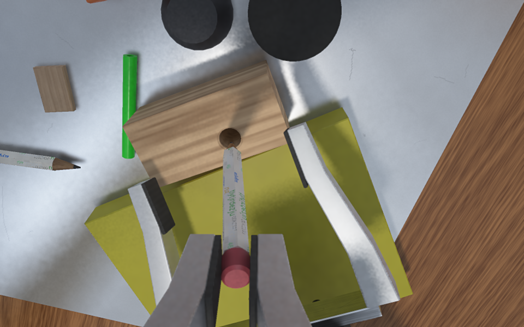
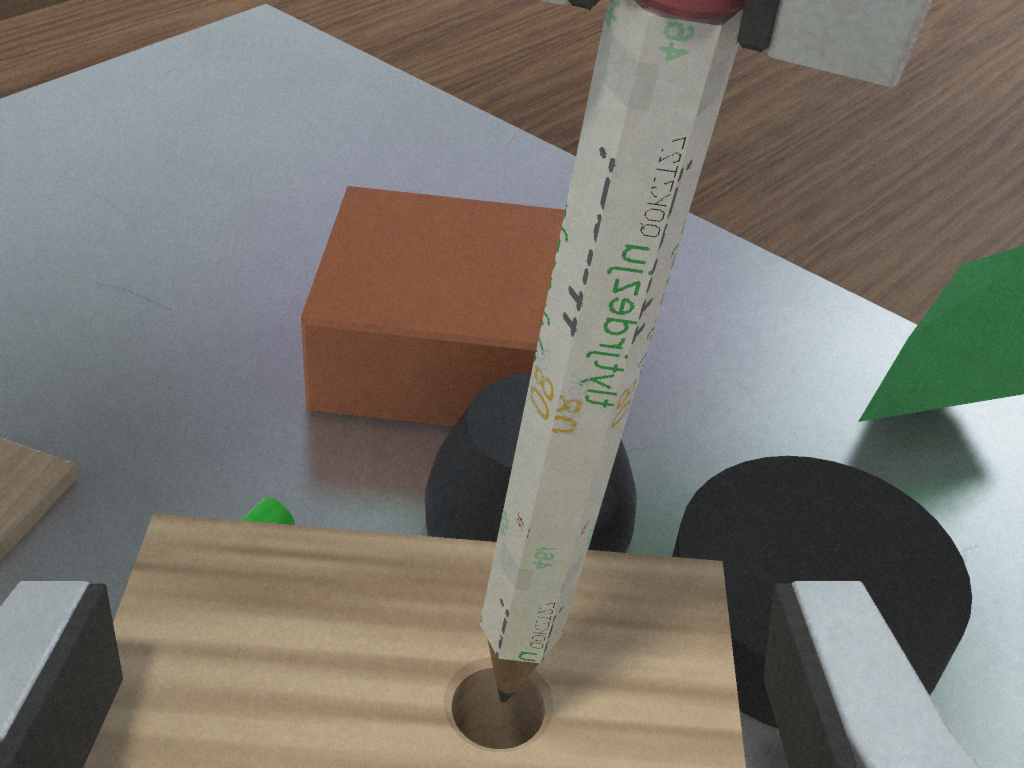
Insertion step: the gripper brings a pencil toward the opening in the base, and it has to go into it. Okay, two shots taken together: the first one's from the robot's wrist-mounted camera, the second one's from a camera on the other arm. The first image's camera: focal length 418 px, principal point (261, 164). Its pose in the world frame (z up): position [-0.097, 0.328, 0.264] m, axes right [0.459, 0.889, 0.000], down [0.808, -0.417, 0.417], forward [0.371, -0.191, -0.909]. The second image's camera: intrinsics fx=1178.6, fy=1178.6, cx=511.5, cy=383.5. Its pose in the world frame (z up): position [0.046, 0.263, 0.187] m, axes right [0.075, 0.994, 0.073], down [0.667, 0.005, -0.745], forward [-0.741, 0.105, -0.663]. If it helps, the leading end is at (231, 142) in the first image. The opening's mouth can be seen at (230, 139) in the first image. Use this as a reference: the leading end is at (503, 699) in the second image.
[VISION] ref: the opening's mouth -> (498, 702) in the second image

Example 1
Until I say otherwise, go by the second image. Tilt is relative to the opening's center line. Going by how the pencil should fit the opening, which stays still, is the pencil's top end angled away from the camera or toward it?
The top end is angled 3.4 degrees toward the camera.
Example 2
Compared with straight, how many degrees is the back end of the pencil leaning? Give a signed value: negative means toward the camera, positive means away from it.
-3.4°
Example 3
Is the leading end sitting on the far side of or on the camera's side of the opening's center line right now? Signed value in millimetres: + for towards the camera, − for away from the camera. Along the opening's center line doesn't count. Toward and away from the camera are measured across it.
1.1
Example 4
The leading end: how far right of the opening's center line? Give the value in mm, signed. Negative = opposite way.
0.5
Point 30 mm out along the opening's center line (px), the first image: (225, 163)
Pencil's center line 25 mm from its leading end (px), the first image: (232, 164)
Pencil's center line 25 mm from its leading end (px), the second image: (534, 577)
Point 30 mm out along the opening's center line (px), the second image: (517, 540)
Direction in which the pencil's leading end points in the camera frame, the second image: [-0.13, 0.70, 0.71]
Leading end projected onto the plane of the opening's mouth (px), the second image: (502, 711)
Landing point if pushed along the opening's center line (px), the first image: (231, 140)
